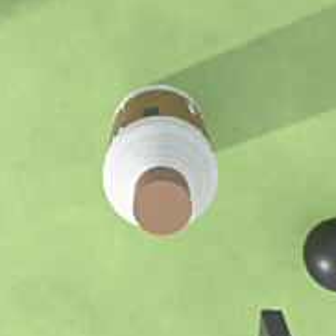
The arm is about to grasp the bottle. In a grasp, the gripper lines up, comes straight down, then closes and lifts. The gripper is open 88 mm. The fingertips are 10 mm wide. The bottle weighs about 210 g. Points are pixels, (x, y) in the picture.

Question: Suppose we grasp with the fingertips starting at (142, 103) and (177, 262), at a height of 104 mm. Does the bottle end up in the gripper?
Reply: Yes.
